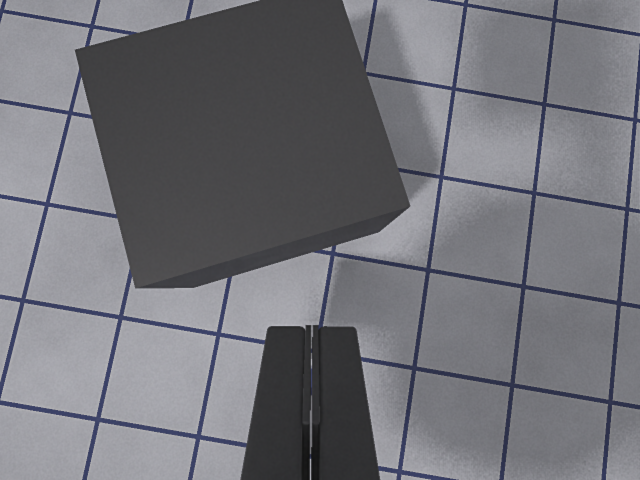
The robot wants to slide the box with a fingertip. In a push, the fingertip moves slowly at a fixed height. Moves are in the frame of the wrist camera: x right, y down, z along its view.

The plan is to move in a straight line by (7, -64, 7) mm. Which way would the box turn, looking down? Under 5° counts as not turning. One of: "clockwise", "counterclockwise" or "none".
counterclockwise
